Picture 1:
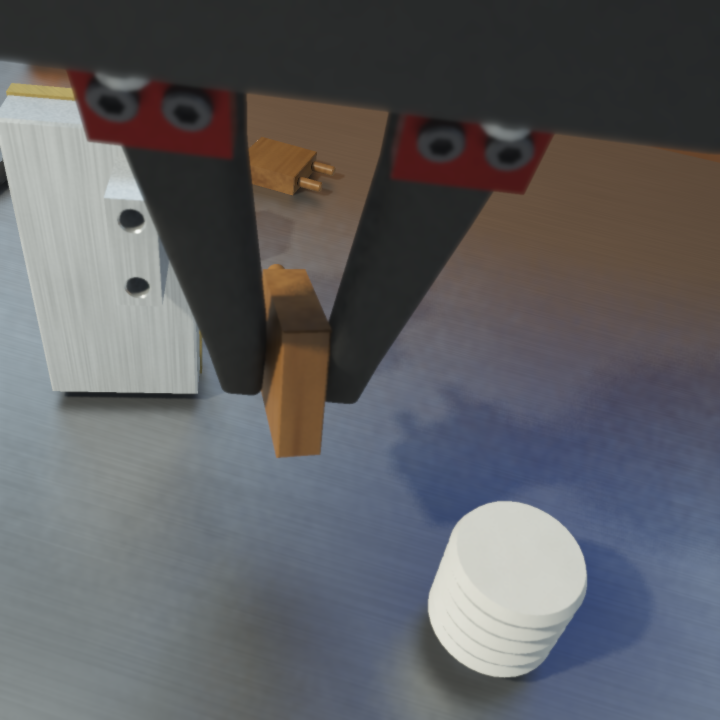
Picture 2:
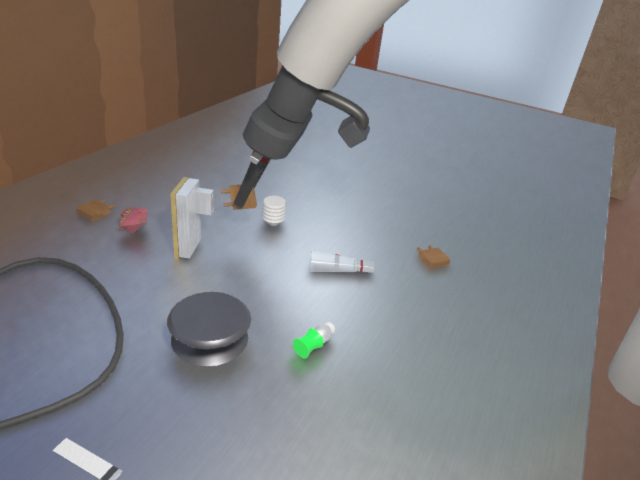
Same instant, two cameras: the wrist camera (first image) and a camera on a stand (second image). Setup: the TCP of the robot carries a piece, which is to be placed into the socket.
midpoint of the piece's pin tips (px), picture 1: (274, 306)
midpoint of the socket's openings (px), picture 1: (134, 255)
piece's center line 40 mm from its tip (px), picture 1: (301, 393)
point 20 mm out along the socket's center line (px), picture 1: (123, 308)
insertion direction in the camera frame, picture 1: [-0.11, -0.68, 0.73]
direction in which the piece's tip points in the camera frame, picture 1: [-0.24, -0.52, 0.82]
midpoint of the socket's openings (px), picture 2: (212, 202)
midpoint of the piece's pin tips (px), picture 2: (222, 198)
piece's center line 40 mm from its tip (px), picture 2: (253, 195)
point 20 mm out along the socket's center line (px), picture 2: (228, 205)
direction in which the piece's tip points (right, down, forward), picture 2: [-1.00, 0.07, 0.06]
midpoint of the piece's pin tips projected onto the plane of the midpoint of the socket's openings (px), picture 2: (220, 198)
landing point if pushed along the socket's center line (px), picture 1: (274, 298)
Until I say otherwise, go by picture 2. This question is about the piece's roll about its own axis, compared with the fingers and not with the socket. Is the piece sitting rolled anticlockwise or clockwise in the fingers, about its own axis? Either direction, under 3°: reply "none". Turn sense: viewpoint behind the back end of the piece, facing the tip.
none
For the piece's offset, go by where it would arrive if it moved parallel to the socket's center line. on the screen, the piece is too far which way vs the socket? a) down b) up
b
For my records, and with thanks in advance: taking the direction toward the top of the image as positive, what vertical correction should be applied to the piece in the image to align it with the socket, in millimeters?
-7 mm
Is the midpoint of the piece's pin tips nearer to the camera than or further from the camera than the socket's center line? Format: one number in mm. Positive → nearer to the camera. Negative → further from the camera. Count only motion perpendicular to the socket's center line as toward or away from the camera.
-34
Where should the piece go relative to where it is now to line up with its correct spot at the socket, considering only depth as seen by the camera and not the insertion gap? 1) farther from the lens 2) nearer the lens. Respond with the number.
2
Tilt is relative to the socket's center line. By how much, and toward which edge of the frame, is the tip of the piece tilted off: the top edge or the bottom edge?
13° toward the bottom edge
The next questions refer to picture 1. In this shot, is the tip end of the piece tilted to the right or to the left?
It's tilted to the left.
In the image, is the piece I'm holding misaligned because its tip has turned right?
No
